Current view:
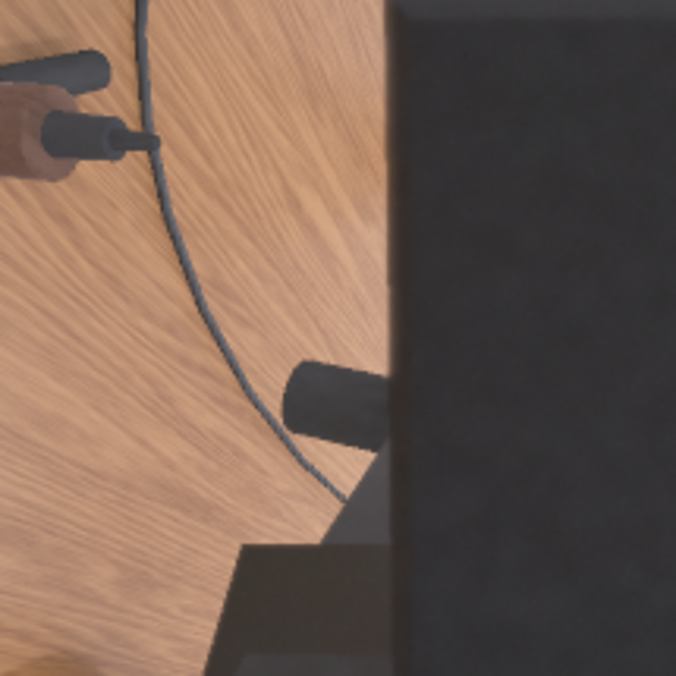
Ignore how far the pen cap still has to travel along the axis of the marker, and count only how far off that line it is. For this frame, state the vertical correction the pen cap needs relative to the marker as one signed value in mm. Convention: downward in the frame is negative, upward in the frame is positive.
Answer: +31 mm
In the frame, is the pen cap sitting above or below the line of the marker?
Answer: Below
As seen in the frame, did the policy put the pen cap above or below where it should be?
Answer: Below
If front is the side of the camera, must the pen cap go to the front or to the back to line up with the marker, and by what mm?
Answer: To the back, 6 mm.
